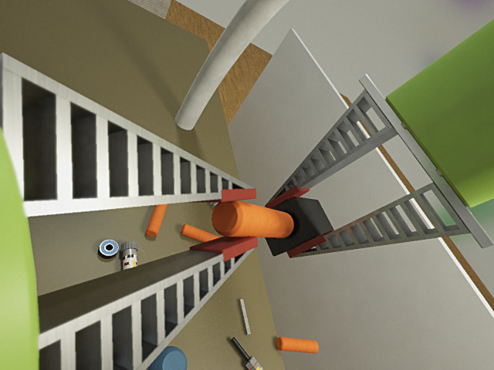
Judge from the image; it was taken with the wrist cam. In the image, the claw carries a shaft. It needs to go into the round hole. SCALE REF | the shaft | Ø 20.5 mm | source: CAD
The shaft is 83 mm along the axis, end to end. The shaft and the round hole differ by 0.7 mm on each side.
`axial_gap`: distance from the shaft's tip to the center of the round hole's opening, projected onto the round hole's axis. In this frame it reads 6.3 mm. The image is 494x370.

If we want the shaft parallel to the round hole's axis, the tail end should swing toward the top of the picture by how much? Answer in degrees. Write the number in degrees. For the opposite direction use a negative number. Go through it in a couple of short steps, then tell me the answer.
Tip at [282, 224]
50 mm back along its center line: [253, 220]
If it were straight, that would be at [253, 228]
The difference has a component of 7.5 px toward the top of the picture
At about 1.57 px/mm, that's 7.5 / 1.57 = 4.8 mm
Its tail end leans asin(4.8 / 50) = 6° that way, so its tip points toward the bottom of the picture
Final answer: -6

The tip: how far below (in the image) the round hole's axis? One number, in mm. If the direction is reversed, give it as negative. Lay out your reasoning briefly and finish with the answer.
Tip at [282, 224], round hole at [285, 224]
Gap along the axis ≈ 6.3 mm
Pushed straight in, it lands at [285, 224]
Its miss has a component of 0.1 px toward the top of the picture
Scale that way ≈ 1.22 px/mm
Offset = 0.1 / 1.22 = 0.1 mm
Final answer: -0.1
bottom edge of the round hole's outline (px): [287, 237]
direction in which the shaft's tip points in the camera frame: [0.49, 0.18, 0.85]
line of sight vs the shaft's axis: 22°
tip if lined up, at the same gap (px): [282, 224]
